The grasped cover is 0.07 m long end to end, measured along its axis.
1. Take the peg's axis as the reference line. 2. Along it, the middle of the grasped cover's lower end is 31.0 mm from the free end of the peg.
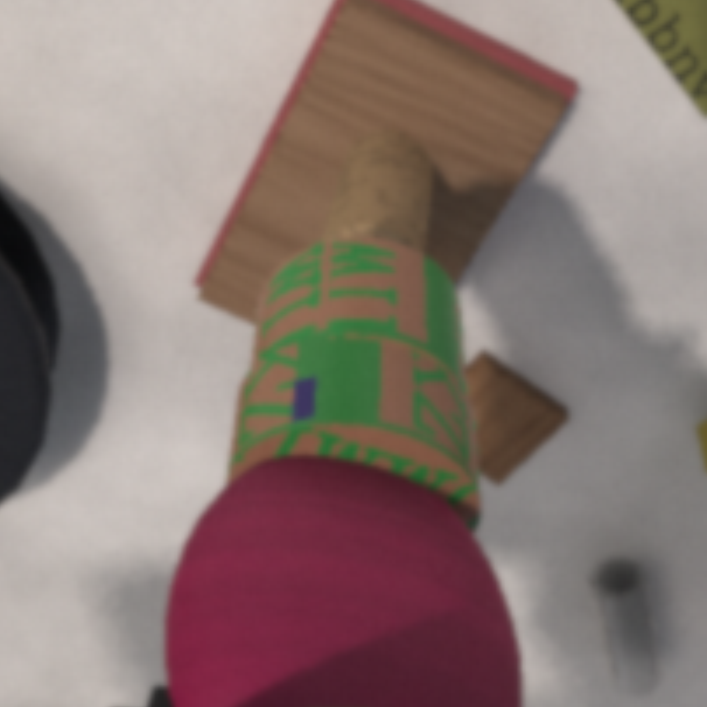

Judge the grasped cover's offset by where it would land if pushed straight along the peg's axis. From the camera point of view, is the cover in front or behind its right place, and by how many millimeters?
In front, 12.8 mm
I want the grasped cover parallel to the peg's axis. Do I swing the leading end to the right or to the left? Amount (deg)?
6 degrees right
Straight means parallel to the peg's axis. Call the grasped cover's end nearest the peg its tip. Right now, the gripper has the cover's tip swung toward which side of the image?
Left
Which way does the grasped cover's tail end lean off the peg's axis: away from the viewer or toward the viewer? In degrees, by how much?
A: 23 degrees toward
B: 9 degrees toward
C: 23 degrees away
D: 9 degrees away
D
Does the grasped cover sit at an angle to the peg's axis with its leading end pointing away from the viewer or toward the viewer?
Toward
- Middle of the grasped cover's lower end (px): (359, 314)
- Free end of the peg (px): (368, 270)
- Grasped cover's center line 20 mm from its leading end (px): (355, 450)
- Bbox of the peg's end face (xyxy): [316, 224, 420, 313]
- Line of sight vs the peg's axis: 31 degrees
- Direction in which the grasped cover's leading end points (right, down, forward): [0.00, -0.60, 0.80]
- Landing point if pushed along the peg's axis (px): (384, 191)
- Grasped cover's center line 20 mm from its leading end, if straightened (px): (338, 424)
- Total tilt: 11 degrees
